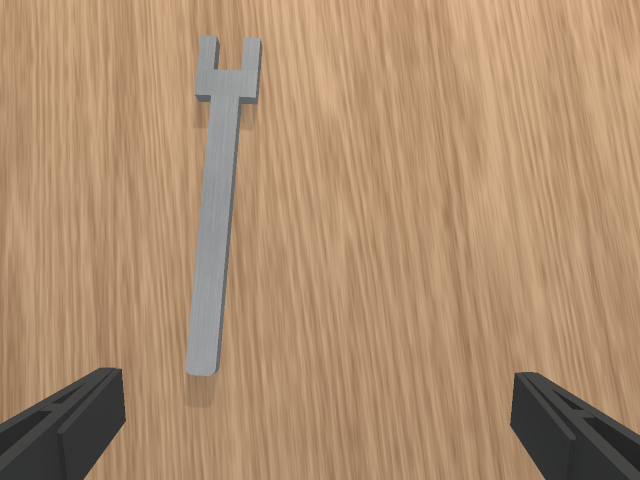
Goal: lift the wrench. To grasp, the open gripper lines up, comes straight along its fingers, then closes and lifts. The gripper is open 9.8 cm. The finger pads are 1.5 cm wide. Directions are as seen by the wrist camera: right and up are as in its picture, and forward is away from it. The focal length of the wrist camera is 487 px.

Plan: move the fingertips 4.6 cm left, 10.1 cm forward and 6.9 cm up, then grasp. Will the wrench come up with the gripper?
Yes.
